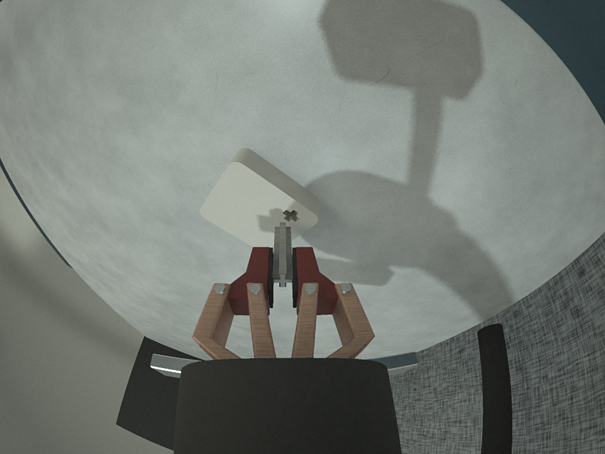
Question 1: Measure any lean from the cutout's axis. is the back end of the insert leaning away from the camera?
no

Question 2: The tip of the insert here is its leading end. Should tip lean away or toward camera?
toward

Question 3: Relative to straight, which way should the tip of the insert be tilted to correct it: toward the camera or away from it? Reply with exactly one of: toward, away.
toward

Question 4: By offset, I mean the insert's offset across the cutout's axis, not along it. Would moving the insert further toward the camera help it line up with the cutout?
Yes

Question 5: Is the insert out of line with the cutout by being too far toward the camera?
No

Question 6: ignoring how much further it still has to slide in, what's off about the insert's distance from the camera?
it's too far

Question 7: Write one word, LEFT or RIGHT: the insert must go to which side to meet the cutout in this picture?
RIGHT

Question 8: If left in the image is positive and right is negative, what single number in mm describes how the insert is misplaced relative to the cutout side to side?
+2.9 mm

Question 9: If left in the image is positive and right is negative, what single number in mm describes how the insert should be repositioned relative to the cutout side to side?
-2.9 mm

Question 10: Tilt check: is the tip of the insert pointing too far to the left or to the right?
left
